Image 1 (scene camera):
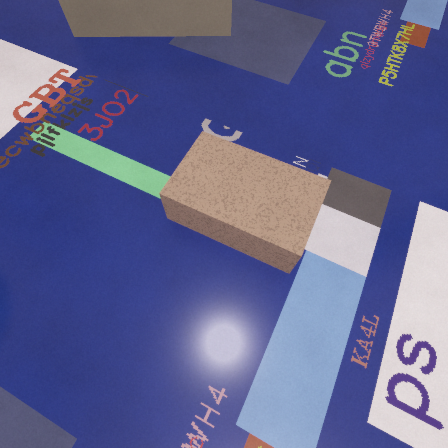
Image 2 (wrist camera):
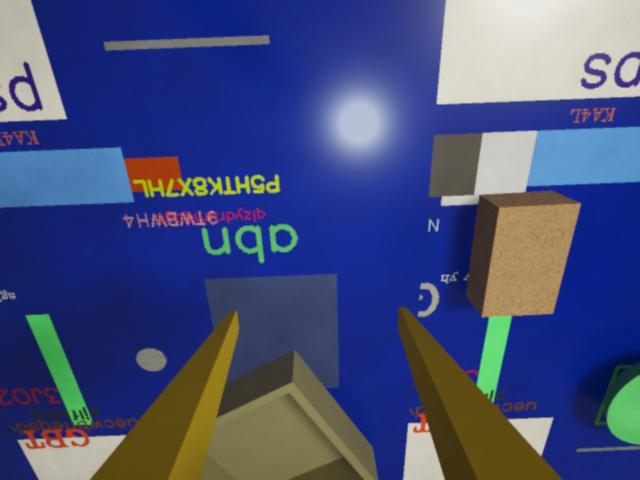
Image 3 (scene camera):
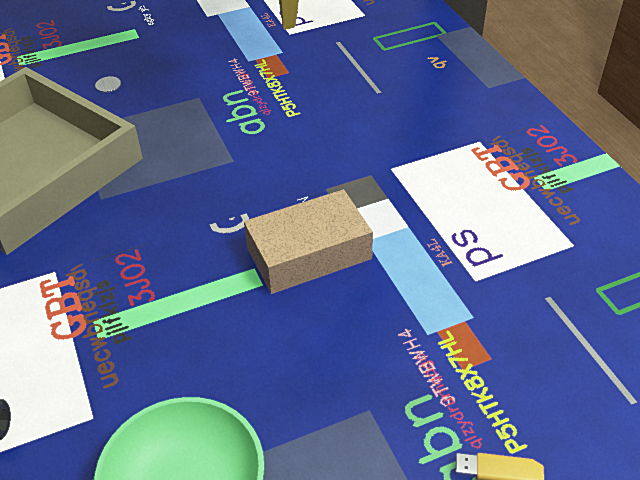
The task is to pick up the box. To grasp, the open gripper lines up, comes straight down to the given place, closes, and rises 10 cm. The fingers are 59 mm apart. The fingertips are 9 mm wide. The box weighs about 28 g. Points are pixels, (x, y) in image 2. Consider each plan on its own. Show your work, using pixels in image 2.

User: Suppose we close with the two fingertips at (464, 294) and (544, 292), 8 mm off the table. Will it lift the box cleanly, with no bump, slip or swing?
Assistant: Way in: clear.
The fingers overlap it by 20 mm from their tips.
Width at the pads: 49 mm
Once gripped, the pads press on it head-on.
Weight: about 28 g
Center of mass: (516, 254), 35 mm horizontally from the middle of where it's gripped
The pads can hold that.
Answer: Yes

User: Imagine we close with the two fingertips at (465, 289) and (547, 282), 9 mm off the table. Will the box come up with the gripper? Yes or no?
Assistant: Way in: clear.
The fingers overlap it by 19 mm from their tips.
Width at the pads: 49 mm
Once gripped, the pads press on it head-on.
Weight: about 28 g
Center of mass: (516, 254), 28 mm horizontally from the middle of where it's gripped
The pads can hold that.
Answer: Yes

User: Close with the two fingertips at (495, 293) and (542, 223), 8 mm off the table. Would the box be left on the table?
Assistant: Way in: a finger hits the box at (513, 310).
Answer: Yes

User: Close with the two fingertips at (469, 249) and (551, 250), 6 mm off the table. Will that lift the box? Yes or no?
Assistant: Way in: clear.
The fingers overlap it by 22 mm from their tips.
Width at the pads: 49 mm
Once gripped, the pads press on it head-on.
Weight: about 28 g
Center of mass: (516, 254), 1 mm horizontally from the middle of where it's gripped
The pads can hold that.
Answer: Yes

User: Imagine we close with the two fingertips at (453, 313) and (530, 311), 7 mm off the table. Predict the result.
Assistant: Way in: clear.
Between the pads: nothing. They close 7 mm to the side of it.
Answer: The fingers miss it, and close on air.

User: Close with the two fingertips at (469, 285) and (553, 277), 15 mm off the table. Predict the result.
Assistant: Way in: clear.
The fingers overlap it by 13 mm from their tips.
Width at the pads: 49 mm
Once gripped, the pads press on it head-on.
Weight: about 28 g
Center of mass: (516, 254), 20 mm horizontally from the middle of where it's gripped
The pads can hold that.
Answer: It's held firmly, and lifts cleanly.
